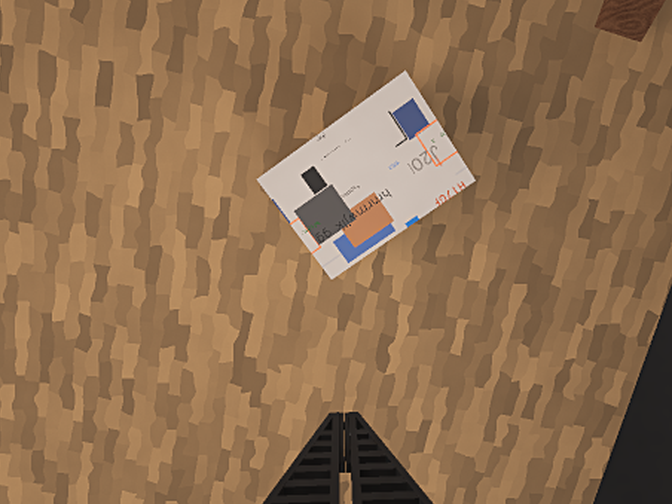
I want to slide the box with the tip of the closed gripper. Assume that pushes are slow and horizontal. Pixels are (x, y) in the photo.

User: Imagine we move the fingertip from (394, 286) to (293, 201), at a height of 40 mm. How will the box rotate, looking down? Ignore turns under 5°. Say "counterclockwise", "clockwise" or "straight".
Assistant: clockwise
